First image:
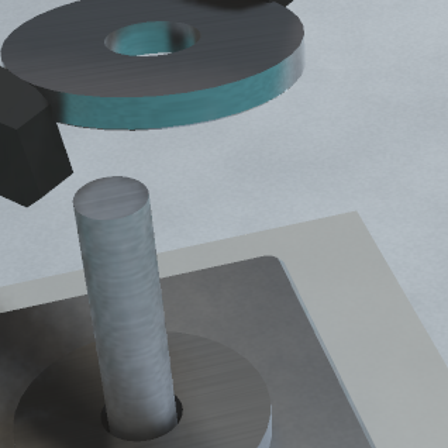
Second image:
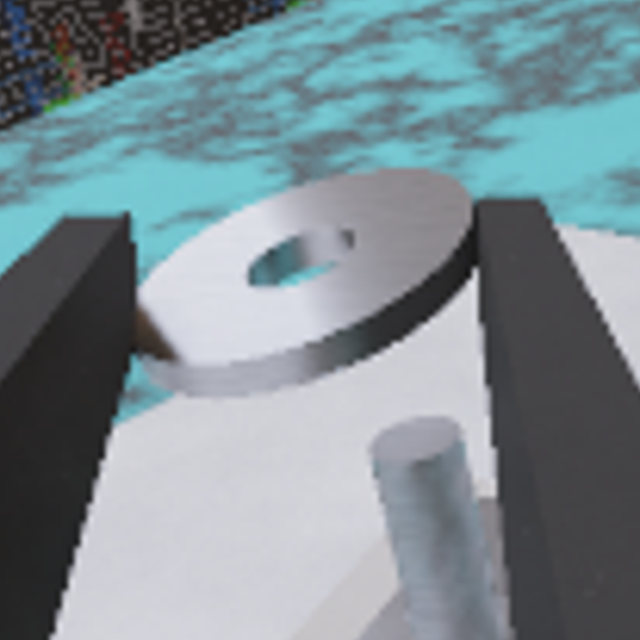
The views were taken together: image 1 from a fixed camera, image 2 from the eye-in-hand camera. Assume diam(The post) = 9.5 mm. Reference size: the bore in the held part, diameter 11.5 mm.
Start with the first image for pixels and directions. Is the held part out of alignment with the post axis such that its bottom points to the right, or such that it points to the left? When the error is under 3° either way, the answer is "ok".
ok
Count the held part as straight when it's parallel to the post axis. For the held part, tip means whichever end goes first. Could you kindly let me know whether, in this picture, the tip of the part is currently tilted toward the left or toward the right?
The tip is tilted toward the left.
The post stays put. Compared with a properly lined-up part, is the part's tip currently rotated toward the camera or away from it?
The tip is rotated 8.5° toward the camera.
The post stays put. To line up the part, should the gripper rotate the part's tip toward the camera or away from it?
Rotate the tip 8.5° away from the camera.
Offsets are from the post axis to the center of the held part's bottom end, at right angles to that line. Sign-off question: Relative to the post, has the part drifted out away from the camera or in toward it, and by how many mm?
Out away from the camera, 1.6 mm
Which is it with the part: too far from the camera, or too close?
Too far from the camera, 1.6 mm.
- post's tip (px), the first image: (110, 197)
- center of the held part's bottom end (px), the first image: (155, 70)
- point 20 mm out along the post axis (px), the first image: (90, 56)
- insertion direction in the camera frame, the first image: [0.07, 0.77, 0.63]
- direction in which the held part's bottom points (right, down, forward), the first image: [0.06, 0.86, 0.51]
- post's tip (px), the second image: (414, 438)
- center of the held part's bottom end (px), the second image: (313, 292)
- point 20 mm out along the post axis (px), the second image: (372, 254)
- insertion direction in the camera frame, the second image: [0.18, 0.95, 0.25]
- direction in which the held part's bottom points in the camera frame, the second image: [0.28, 0.89, 0.35]
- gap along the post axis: 16.2 mm
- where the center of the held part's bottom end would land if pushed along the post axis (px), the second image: (348, 438)
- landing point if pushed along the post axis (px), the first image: (168, 183)
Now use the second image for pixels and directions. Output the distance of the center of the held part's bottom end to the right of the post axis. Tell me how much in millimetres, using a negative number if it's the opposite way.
-6.4
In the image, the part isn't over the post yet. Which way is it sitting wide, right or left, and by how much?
Left, 6.4 mm
